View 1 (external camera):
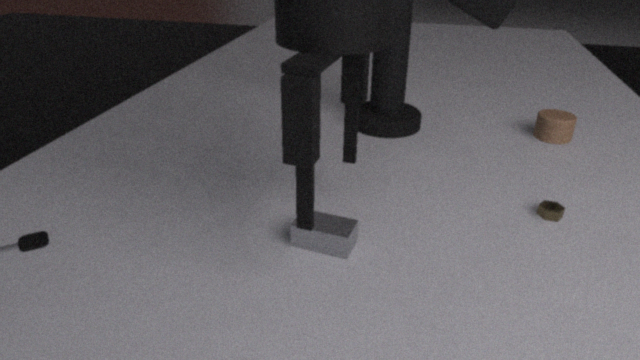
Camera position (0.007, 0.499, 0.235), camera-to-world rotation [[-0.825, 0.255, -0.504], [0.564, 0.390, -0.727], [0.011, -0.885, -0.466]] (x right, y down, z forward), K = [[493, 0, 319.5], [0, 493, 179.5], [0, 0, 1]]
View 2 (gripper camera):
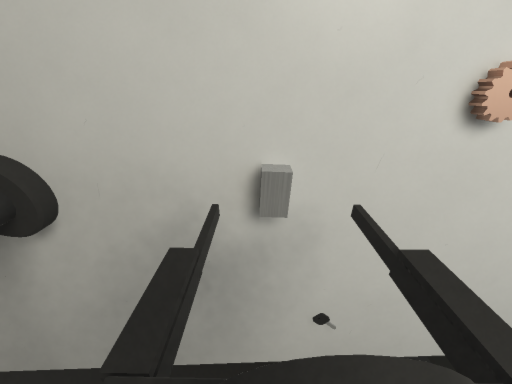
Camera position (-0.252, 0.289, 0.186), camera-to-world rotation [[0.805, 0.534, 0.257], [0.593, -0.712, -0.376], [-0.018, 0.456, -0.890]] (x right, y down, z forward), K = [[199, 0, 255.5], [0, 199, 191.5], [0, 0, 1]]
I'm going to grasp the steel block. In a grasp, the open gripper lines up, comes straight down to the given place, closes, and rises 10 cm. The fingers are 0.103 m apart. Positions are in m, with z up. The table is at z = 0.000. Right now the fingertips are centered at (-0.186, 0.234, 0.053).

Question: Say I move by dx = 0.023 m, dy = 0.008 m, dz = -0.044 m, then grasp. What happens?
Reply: It's held firmly, and lifts cleanly.

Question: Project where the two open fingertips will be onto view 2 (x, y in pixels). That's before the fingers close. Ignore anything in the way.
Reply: (250, 192) and (354, 192)
